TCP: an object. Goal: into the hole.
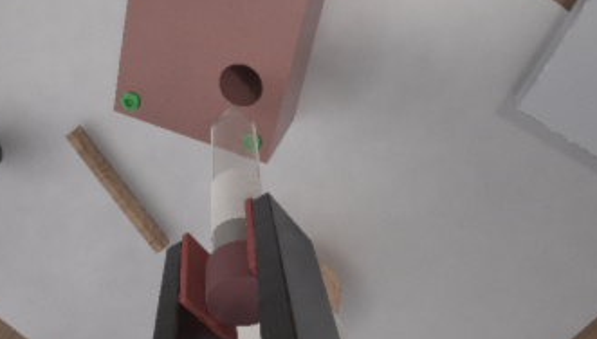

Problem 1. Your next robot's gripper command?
Swing the object's back end 20 degrees left and 7 degrees up in the image, pivoting on its tip. Move the object 1.7 mm left and 2.4 mm up in the image. Then guide it straight in.
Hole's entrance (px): (240, 85)
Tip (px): (232, 111)
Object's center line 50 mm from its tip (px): (239, 244)
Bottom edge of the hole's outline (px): (240, 106)
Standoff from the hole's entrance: 11.8 mm
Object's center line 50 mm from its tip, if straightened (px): (148, 213)
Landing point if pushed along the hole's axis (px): (246, 94)
